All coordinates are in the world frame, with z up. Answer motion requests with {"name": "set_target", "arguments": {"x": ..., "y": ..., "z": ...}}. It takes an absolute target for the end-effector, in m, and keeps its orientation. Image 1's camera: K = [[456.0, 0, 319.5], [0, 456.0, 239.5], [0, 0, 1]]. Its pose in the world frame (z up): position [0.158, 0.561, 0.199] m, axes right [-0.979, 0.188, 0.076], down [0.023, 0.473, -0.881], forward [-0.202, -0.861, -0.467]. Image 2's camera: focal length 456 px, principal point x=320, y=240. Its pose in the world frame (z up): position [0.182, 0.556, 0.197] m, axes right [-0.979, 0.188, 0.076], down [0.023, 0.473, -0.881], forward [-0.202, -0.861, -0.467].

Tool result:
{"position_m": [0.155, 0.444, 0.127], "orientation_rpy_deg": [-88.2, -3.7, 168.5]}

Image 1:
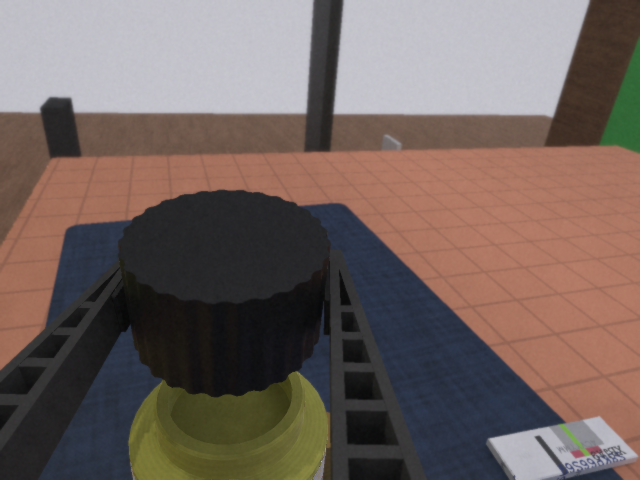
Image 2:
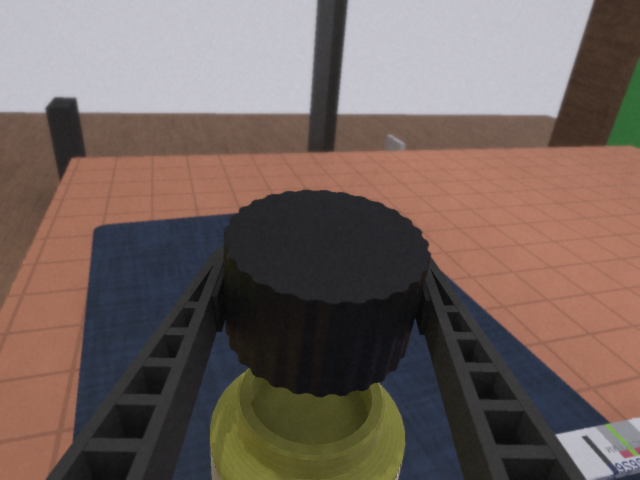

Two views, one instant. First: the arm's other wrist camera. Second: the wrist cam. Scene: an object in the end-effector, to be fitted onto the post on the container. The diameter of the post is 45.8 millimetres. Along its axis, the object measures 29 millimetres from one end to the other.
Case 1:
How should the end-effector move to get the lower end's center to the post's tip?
{"name": "set_target", "arguments": {"x": 0.155, "y": 0.444, "z": 0.100}}
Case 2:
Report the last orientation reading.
[-88.2, -3.7, 168.5]
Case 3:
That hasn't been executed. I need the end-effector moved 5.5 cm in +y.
{"name": "set_target", "arguments": {"x": 0.155, "y": 0.499, "z": 0.127}}
